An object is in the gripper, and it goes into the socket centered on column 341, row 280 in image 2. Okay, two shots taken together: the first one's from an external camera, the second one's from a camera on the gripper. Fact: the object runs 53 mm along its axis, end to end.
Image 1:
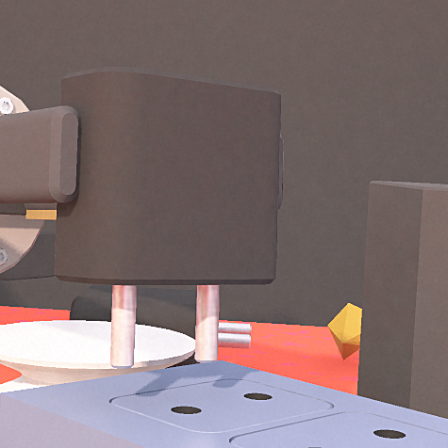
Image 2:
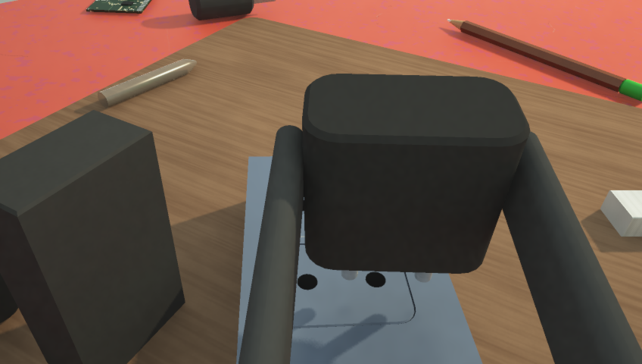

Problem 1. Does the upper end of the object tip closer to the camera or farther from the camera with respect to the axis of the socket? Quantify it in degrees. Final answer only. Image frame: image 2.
Closer, 4.9°
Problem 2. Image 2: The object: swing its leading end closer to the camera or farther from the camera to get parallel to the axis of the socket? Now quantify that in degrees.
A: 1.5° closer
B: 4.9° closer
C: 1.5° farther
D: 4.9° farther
B
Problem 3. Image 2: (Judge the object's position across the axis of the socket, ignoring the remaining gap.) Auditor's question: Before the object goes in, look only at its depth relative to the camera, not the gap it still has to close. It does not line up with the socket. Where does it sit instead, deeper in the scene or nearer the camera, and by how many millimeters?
Nearer the camera, 2.5 mm
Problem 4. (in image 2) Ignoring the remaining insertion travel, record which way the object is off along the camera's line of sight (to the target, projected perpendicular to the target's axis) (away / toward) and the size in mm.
Toward, 2.5 mm
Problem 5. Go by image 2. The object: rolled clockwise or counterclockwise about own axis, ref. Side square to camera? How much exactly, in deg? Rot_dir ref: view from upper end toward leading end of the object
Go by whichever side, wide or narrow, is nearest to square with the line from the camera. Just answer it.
Counterclockwise, 11.0°
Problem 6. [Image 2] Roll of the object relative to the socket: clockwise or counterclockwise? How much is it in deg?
Clockwise, 6.4°
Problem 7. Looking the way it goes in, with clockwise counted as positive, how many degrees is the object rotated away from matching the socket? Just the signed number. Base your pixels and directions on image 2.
+6.4
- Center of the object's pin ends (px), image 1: [165, 364]
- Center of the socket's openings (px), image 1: [223, 403]
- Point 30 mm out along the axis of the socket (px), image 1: [231, 246]
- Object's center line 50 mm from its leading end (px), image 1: [174, 98]
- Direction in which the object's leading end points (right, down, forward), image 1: [-0.03, 1.00, -0.04]
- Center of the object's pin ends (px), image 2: [385, 275]
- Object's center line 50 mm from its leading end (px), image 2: [411, 115]
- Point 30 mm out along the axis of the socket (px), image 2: [350, 196]
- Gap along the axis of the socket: 7.6 mm
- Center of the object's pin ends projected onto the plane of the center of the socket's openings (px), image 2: [382, 294]
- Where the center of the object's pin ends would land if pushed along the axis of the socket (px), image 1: [163, 404]
